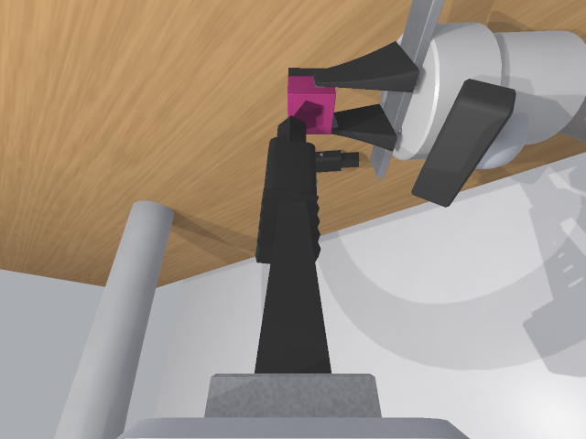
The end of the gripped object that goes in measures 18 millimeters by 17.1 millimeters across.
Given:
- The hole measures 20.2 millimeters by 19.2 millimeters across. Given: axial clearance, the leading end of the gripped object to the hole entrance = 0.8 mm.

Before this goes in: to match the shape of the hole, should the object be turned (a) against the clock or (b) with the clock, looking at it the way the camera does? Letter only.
a
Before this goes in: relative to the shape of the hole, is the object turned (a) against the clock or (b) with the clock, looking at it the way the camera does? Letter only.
b
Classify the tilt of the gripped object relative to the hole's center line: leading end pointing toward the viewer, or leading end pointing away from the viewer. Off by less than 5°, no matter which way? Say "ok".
ok
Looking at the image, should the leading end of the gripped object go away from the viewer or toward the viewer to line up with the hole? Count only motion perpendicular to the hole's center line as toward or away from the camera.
toward
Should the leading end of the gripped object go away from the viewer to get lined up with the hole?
no
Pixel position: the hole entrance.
[310, 115]
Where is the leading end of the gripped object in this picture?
[292, 127]
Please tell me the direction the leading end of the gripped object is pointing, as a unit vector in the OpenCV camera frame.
[0.03, -0.82, 0.57]
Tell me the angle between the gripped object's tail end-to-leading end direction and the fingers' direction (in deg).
6°
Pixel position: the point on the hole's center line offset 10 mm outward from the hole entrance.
[311, 125]
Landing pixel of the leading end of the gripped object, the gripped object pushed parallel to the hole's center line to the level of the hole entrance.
[292, 126]
